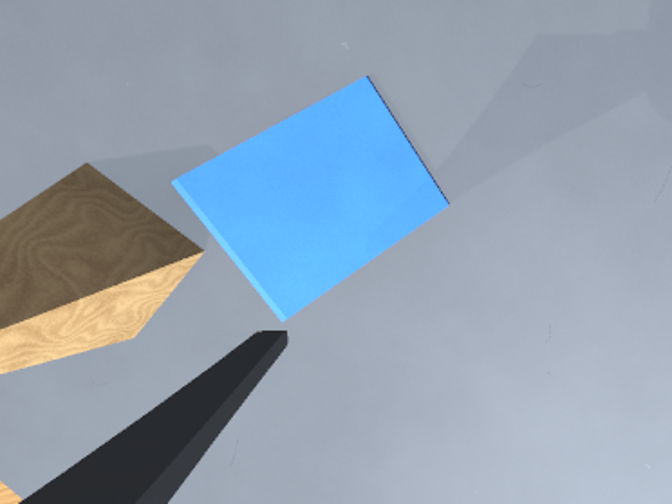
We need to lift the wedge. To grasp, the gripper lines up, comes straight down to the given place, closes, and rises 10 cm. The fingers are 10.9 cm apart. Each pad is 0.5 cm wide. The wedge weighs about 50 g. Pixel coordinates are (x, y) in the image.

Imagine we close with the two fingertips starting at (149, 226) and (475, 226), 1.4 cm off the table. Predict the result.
It slips out of the fingers as they lift.
